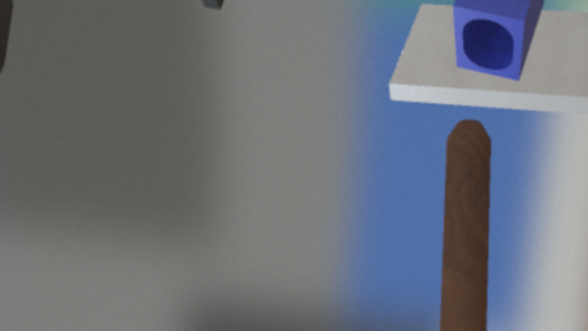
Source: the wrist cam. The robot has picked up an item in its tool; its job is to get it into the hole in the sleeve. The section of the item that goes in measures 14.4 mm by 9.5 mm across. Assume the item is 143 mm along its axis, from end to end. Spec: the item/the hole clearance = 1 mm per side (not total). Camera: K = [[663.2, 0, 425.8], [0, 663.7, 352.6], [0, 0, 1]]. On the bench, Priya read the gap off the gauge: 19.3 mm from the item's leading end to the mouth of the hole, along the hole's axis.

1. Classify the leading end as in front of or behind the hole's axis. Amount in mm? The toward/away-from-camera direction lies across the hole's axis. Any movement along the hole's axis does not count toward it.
Behind, 2 mm
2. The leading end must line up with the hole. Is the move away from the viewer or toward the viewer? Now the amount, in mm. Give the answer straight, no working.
Toward, 2 mm
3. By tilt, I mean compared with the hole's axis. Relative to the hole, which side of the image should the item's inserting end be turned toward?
Right
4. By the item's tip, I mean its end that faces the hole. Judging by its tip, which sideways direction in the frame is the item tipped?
Left
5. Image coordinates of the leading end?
(469, 129)
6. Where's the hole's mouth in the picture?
(487, 45)
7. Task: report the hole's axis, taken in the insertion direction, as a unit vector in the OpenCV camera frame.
[0.30, -0.94, 0.17]
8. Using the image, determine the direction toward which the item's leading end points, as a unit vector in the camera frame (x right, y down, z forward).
[0.04, -0.99, 0.16]
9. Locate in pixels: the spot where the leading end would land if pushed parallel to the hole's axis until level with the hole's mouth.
(494, 53)
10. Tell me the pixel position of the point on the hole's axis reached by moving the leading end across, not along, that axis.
(462, 122)
